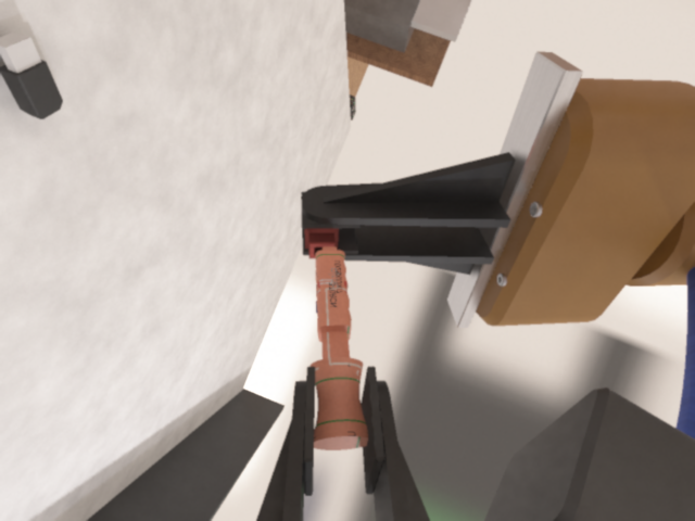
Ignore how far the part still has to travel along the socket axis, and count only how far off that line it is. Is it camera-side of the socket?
Yes.
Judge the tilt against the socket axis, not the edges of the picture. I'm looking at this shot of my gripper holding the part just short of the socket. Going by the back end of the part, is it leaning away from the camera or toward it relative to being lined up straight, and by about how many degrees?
Away from the camera, 2°
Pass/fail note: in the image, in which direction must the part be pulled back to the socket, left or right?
Left
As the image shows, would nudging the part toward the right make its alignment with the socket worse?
Yes
